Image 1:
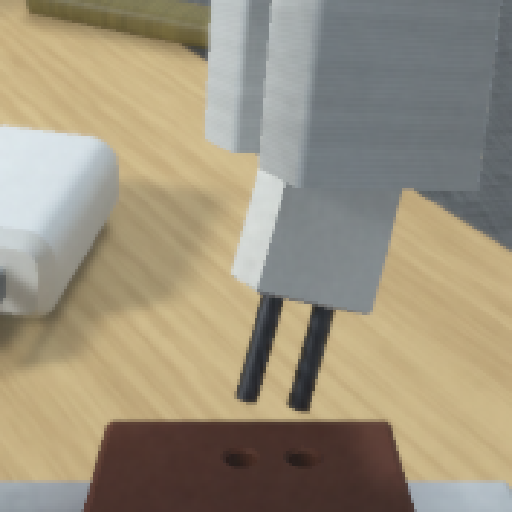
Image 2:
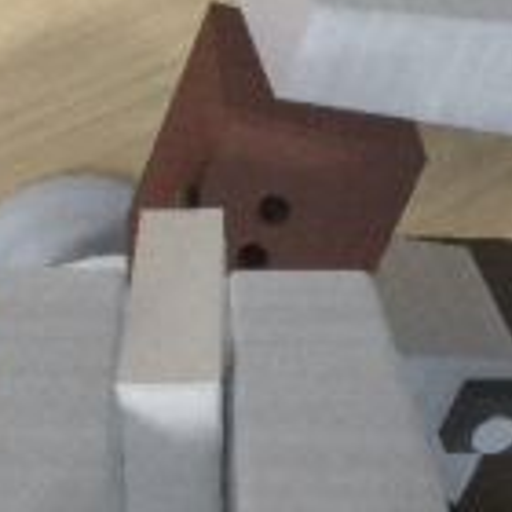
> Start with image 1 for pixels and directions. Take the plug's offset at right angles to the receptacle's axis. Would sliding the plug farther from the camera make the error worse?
Yes
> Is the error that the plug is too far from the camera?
Yes
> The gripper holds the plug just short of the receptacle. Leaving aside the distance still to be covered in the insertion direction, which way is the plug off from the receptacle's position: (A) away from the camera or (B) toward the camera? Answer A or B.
A
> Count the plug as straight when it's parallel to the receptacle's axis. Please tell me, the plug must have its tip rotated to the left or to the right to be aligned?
To the right.
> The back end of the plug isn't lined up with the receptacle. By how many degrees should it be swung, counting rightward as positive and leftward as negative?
-15°
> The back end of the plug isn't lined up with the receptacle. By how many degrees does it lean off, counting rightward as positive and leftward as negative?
+15°
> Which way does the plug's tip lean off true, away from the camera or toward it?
Toward
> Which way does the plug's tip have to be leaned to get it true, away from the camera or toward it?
Away
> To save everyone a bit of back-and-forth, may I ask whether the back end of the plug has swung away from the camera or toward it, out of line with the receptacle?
Away
